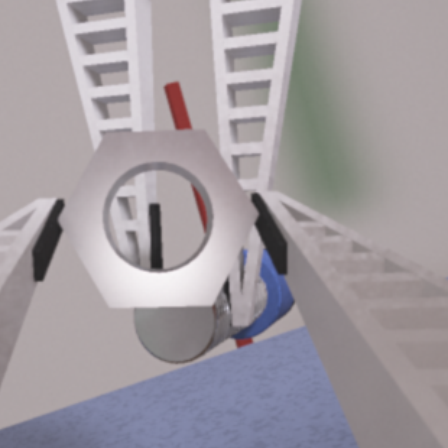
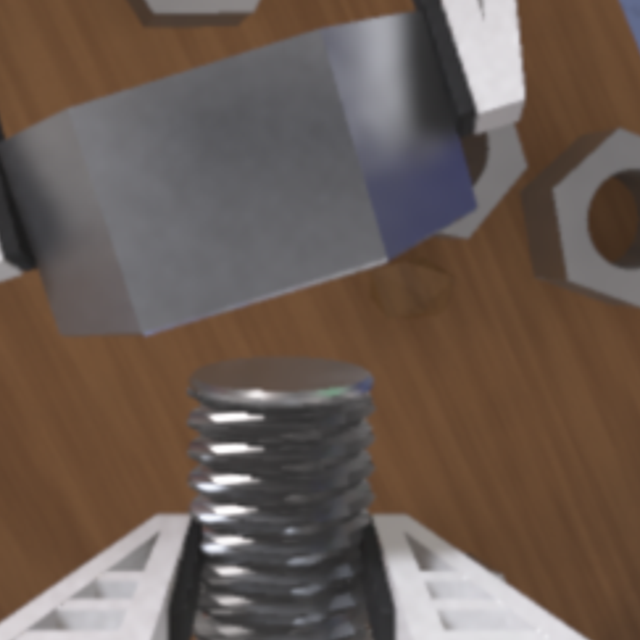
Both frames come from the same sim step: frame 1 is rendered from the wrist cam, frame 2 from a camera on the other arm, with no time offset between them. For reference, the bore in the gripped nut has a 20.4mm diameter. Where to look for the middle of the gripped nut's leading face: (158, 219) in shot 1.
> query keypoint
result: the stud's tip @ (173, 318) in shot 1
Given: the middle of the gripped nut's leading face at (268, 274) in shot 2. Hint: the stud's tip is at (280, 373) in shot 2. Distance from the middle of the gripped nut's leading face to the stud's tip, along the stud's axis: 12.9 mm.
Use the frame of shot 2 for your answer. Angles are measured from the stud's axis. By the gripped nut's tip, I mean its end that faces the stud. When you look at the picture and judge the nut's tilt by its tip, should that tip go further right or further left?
The tip should go further left.

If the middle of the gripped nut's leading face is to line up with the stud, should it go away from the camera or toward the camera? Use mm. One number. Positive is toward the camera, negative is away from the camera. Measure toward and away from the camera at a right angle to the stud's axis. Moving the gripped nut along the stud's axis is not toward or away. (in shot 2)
-21

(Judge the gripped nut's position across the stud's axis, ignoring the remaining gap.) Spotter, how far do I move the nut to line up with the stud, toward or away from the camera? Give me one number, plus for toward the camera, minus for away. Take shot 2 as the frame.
-21 mm
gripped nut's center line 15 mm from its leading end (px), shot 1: (157, 217)
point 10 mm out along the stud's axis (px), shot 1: (160, 324)
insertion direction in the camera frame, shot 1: [0.33, 0.15, 0.93]
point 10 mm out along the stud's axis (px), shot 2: (280, 276)
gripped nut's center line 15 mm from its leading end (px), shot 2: (214, 101)
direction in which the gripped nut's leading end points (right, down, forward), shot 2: [0.29, 0.94, 0.17]
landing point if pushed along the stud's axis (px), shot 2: (268, 423)
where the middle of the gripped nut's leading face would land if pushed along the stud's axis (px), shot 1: (174, 220)

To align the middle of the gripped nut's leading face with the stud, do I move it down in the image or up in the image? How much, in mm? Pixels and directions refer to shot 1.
down, 21 mm

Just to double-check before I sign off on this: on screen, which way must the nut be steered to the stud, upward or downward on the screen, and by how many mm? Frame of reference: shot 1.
Downward, 21 mm
